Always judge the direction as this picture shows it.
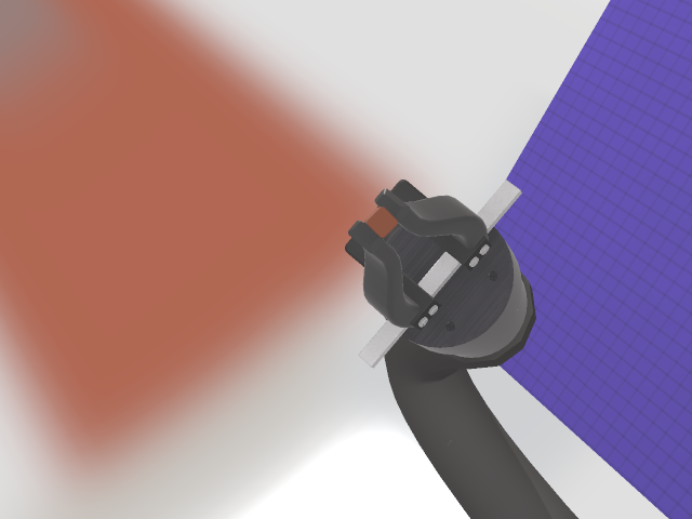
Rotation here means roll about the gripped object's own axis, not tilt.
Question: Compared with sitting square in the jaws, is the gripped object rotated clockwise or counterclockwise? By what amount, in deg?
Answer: clockwise, 5 deg
